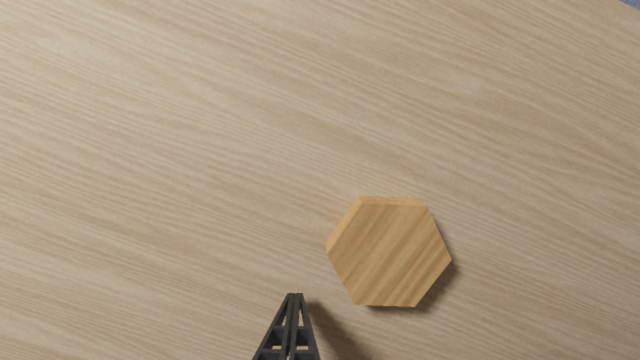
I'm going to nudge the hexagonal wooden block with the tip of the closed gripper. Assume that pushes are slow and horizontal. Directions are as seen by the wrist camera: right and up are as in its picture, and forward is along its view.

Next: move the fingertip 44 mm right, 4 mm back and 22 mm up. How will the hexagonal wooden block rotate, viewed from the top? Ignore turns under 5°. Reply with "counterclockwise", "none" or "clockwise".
none

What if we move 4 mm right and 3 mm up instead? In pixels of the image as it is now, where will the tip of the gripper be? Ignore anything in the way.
(301, 292)
